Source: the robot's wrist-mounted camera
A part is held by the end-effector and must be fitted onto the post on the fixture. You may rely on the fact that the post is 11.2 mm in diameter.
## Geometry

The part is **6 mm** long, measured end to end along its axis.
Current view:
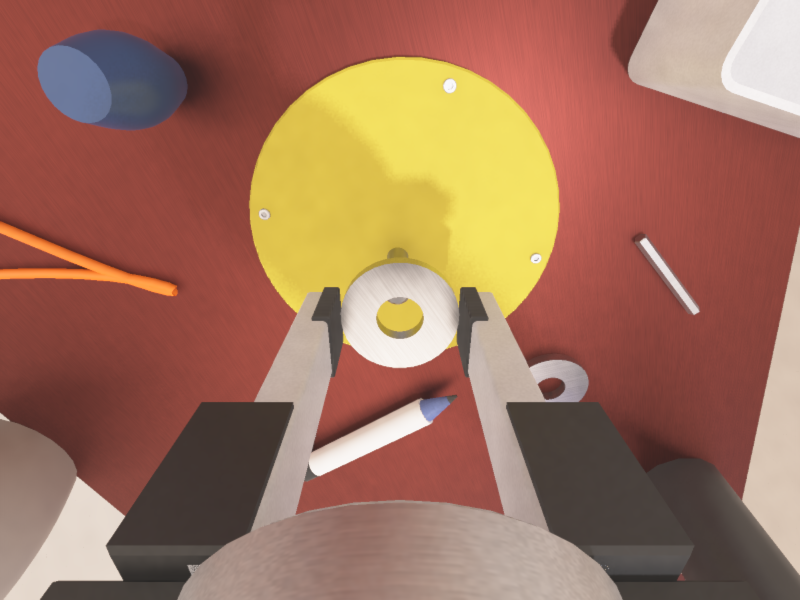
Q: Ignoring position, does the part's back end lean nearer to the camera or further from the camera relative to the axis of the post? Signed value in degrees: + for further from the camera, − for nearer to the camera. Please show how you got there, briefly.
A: Leading end at (399, 311)
10 mm back along its center line: (400, 323)
If it were straight, that would be at (399, 325)
The difference has a component of 2.1 px nearer to the camera
At about 2.09 px/mm, that's 2.1 / 2.09 = 1.0 mm
Its back end leans asin(1.0 / 10) = 6° that way, so its leading end points further from the camera
Answer: -6
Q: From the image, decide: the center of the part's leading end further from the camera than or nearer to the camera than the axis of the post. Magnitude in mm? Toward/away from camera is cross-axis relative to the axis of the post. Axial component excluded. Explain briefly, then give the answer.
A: Leading end at (399, 311), post at (397, 295)
Gap along the axis ≈ 8.6 mm
Pushed straight on, it lands at (400, 300)
Its miss has a component of 5.3 px further from the camera
Scale that way ≈ 1.98 px/mm
Offset = 5.3 / 1.98 = 2.7 mm
Answer: further, 2.7 mm
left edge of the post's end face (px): (387, 295)
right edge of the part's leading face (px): (456, 311)
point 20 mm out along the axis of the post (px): (396, 321)
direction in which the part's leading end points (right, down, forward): [0.00, -0.43, 0.90]
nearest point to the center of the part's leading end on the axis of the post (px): (396, 305)
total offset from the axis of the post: 3.0 mm
